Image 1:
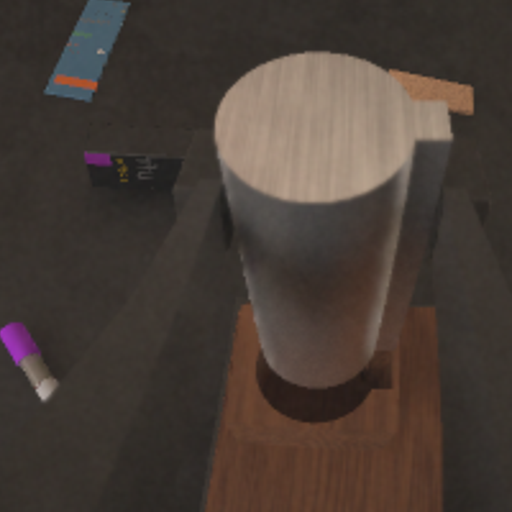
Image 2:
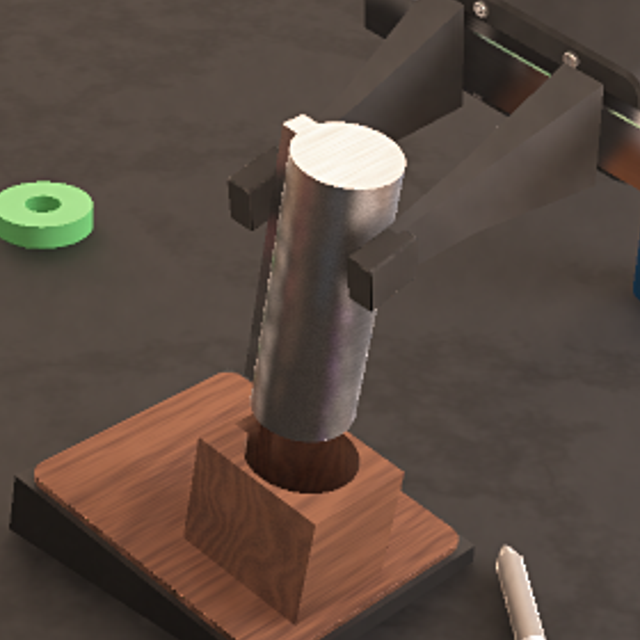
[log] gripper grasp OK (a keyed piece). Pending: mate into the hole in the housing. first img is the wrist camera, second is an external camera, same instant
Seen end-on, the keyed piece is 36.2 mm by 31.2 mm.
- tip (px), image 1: [318, 335]
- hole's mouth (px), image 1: [316, 367]
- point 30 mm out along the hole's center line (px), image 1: [317, 336]
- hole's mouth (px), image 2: [301, 454]
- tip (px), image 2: [303, 406]
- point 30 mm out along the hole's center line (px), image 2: [316, 376]
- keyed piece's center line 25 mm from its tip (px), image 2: [314, 340]
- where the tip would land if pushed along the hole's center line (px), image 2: [293, 459]
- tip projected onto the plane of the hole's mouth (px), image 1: [317, 356]

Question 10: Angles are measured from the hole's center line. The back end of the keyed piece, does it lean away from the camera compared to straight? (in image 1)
Yes

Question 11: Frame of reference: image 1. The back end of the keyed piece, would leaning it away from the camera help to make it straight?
No

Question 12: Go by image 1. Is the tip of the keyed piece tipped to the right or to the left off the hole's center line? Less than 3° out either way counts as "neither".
neither

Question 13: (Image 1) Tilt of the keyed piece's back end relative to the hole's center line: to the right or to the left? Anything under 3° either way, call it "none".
none

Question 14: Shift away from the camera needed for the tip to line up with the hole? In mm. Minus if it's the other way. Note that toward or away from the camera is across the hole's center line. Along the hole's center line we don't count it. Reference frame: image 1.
-3.7

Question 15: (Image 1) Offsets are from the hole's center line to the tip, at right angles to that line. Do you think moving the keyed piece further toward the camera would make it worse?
No

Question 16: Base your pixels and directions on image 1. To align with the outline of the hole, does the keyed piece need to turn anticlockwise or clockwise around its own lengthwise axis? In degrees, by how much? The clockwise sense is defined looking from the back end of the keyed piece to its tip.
0°
